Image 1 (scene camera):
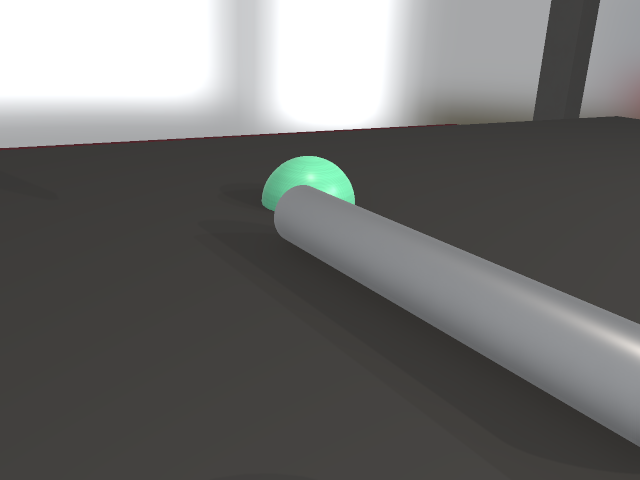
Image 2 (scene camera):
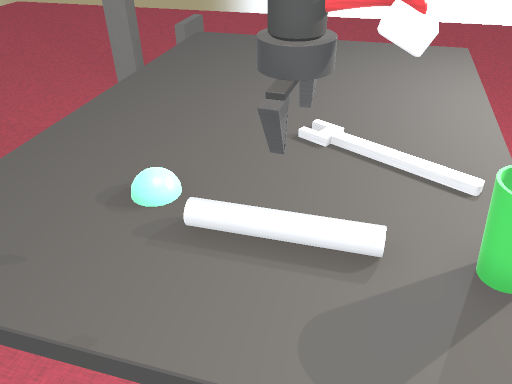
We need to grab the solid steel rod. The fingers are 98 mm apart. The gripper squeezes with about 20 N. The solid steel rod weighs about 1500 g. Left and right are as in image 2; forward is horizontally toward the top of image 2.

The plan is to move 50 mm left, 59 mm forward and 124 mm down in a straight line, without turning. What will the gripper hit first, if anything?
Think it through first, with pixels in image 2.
Path of the gripper's tip: (293, 127) to (244, 199)
Height above the table: 138 mm to 13 mm
After 130 mm, a finger hits the solid steel rod at (228, 216).
Answer: The solid steel rod
